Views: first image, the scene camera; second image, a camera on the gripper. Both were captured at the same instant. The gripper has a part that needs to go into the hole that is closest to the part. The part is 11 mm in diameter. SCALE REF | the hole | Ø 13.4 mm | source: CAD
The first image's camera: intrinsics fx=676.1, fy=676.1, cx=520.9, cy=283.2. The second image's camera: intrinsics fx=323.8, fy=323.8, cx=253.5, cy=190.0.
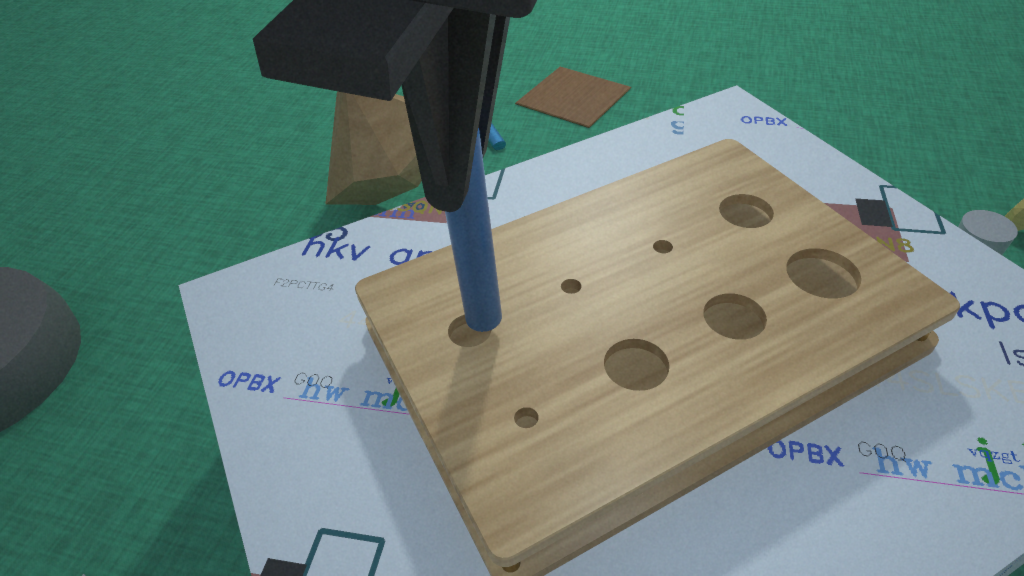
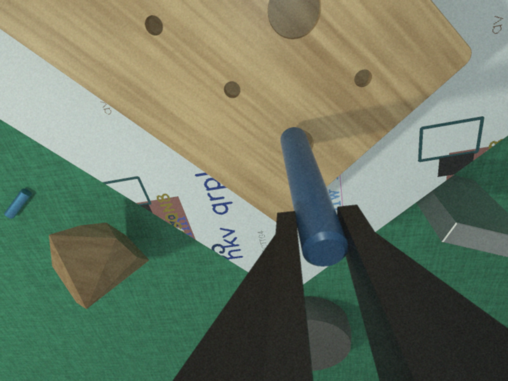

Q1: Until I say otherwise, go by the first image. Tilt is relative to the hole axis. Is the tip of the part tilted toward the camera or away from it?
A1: away

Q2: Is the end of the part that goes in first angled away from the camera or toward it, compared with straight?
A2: away

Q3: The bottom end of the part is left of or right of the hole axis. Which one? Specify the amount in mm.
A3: Right, 4.8 mm
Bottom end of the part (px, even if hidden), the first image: (484, 319)
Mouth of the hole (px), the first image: (469, 329)
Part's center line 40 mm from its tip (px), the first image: (469, 224)
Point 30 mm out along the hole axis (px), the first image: (458, 259)
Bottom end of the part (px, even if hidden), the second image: (293, 138)
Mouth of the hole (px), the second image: (298, 144)
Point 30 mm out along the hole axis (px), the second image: (303, 178)
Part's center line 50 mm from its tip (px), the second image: (312, 205)
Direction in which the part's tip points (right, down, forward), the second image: [-0.01, -0.52, 0.85]
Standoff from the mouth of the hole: 3.6 mm
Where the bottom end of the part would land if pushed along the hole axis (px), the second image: (292, 135)
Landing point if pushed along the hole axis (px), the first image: (485, 327)
